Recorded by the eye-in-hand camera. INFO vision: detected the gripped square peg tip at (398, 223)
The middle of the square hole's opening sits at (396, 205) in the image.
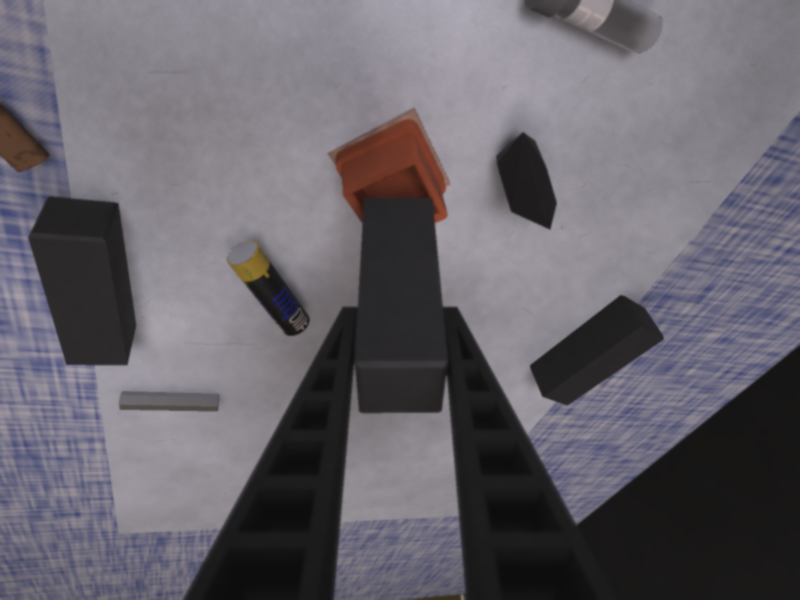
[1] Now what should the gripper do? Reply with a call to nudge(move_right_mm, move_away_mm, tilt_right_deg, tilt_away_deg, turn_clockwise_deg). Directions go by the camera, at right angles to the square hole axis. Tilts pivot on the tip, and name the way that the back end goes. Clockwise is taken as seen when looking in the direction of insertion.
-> nudge(0.6, -1.6, 5, 3, -25)
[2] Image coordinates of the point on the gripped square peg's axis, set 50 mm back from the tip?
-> (399, 330)
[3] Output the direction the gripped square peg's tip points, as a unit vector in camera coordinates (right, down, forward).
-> [-0.01, -0.72, 0.69]
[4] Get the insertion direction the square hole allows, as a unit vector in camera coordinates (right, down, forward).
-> [-0.10, -0.74, 0.66]
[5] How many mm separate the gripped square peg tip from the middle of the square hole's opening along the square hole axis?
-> 8 mm
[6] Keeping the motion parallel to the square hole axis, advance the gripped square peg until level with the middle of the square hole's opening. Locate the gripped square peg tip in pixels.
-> (395, 208)
